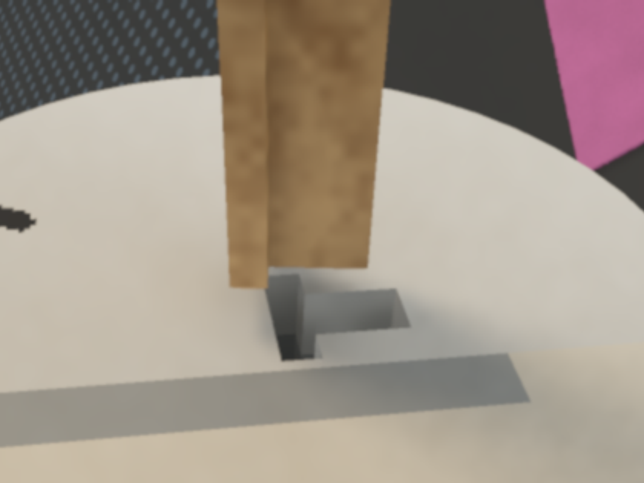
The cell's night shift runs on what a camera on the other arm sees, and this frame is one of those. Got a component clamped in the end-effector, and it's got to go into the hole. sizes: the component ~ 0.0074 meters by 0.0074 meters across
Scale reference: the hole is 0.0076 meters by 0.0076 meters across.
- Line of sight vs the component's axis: 55°
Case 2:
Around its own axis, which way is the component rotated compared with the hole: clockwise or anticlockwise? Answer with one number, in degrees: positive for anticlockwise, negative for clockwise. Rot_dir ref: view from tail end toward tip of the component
-11
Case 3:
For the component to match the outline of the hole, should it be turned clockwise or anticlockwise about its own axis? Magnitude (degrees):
Anticlockwise, 11°
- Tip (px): x=300, y=253
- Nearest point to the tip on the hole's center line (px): x=341, y=277
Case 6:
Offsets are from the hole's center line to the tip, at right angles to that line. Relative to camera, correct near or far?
Near
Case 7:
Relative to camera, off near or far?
Far
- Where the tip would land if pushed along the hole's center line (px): x=298, y=287
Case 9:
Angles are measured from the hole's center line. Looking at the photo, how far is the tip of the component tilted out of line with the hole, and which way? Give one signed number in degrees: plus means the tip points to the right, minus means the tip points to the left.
2°
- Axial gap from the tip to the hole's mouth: 2.4 mm
